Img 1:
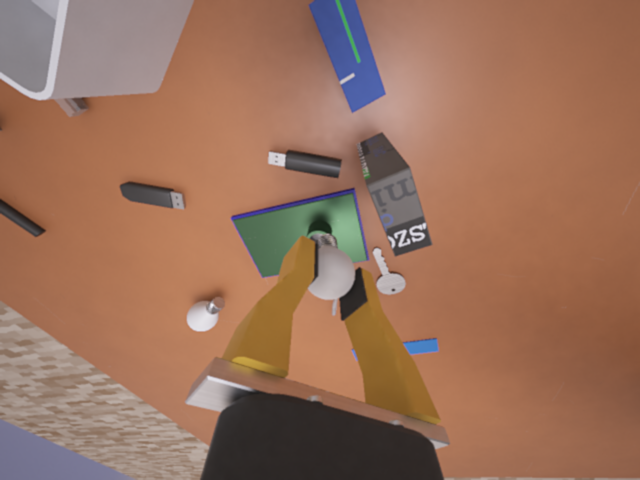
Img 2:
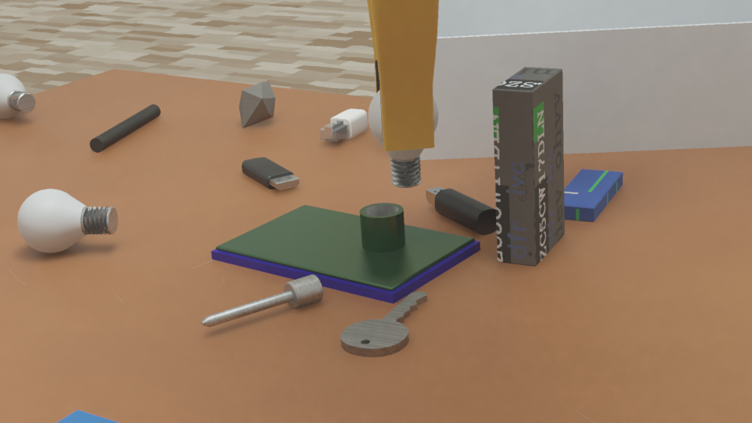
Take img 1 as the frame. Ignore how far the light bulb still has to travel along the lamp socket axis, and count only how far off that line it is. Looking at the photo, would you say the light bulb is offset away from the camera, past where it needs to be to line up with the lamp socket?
No

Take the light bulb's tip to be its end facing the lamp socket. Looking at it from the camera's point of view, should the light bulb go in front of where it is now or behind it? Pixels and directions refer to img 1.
behind

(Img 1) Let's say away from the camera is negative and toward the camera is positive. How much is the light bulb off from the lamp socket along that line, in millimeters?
+10.2 mm

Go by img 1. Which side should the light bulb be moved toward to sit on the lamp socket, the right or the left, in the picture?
left

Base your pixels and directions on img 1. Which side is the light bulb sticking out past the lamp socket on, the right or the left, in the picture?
right

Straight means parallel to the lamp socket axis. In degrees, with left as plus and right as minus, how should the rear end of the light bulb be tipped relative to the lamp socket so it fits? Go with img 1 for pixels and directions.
+5°

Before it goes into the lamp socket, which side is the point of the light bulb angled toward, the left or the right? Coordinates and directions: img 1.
It's angled toward the left.

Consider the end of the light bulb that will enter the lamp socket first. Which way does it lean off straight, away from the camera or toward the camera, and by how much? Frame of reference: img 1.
Toward the camera, 2°
